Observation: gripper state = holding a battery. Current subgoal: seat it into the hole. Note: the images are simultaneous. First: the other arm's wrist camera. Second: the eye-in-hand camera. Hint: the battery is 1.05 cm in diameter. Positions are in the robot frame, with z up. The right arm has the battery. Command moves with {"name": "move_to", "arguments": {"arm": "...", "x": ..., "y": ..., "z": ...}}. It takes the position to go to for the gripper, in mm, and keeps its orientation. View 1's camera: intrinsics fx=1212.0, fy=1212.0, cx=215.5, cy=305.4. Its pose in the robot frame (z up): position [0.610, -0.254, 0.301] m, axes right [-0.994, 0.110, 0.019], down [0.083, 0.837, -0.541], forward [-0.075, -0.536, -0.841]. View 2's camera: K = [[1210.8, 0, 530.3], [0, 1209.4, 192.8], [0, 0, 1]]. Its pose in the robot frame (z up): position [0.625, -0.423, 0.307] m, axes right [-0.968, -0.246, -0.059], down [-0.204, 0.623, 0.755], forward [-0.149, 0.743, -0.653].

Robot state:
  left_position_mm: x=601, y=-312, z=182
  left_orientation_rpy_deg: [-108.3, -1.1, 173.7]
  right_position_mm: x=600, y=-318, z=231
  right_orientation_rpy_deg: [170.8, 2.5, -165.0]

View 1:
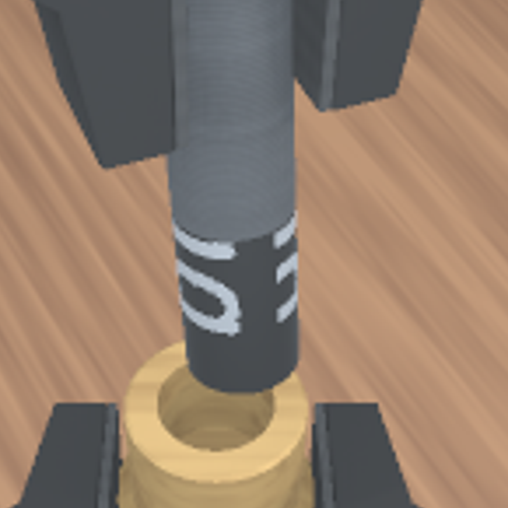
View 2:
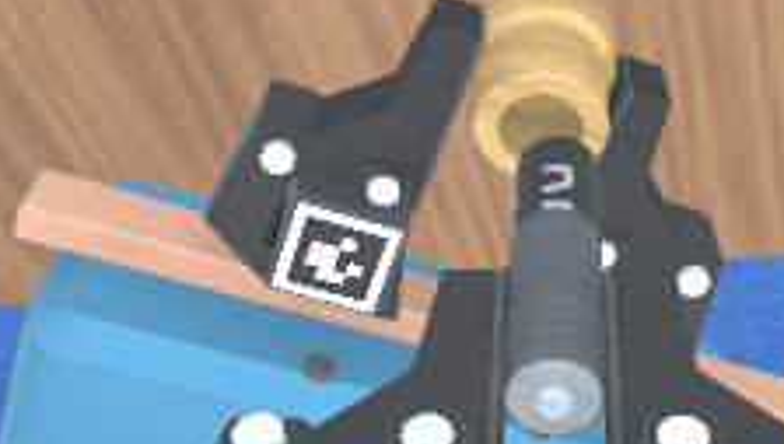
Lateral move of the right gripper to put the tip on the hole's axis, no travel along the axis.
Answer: {"name": "move_to", "arguments": {"arm": "right", "x": 602, "y": -318, "z": 231}}

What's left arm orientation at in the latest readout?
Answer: [-108.3, -1.1, 173.7]

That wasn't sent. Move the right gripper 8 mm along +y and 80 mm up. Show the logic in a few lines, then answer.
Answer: Now at x=600, y=-318, z=231
Move by x=0, y=8, z=80
x: 600 + 0 = 600
y: -318 + 8 = -310
z: 231 + 80 = 311
Answer: {"name": "move_to", "arguments": {"arm": "right", "x": 600, "y": -310, "z": 311}}
